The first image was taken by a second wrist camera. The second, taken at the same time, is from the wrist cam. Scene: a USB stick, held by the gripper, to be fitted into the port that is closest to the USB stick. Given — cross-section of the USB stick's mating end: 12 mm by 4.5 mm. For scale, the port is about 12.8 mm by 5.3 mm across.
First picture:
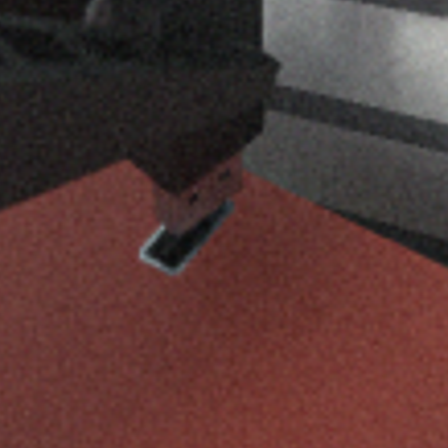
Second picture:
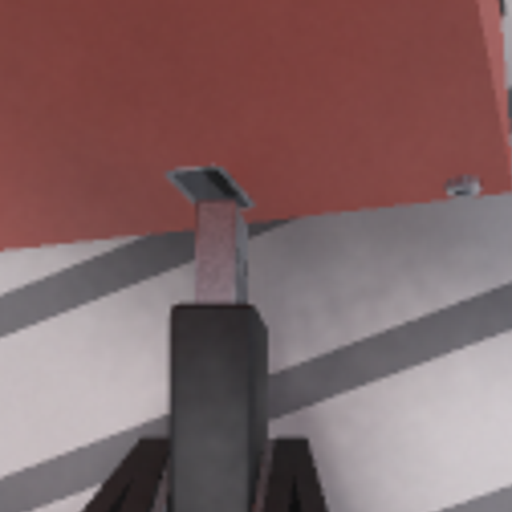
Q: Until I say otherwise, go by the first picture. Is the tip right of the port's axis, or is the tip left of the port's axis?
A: Right
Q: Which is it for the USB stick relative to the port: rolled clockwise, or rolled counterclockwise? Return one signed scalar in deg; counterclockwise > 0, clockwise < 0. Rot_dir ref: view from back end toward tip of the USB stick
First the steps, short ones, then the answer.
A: Across its tip, its midline runs from [165, 229] to [231, 179]
Matched to the port, that would run from [171, 233] to [225, 175]
So it's rolled about 10° clockwise
So: -10
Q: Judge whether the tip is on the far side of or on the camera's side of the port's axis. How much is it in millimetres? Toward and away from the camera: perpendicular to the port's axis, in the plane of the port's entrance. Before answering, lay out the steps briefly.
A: The first picture: tip at [199, 204], port at [187, 229]
The second picture: tip at [222, 213], port at [211, 190]
Let g be the gap along the axis, d the offset away from the first picture's camera, and s the offset to the right in the first picture
s ≈ 2.2 mm
In the first picture it looks 3.0 mm out along the axis: 0.61 g + 0.79 d - 0.01 s = 3.0
In the second picture it looks 2.7 mm out along the axis: 0.94 g + 0.16 d + 0.31 s = 2.7
Solving: g = 1.7 mm, d = 2.5 mm
So: Far side, 2.5 mm
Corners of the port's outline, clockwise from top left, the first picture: [200, 189], [231, 205], [174, 271], [142, 254]
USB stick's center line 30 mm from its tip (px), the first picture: [190, 46]
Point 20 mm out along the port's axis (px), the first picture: [167, 131]
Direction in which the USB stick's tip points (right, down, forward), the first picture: [0.00, 0.70, 0.72]
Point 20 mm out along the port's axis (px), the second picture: [218, 362]
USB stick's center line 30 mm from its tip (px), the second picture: [220, 471]
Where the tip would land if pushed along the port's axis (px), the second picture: [222, 199]
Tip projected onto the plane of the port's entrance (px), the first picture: [200, 212]
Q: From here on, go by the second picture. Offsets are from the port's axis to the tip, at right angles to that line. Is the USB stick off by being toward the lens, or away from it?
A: Away from the lens, 3.0 mm.
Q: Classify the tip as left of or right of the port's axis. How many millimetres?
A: Right, 1.2 mm
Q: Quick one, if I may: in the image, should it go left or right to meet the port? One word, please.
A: left
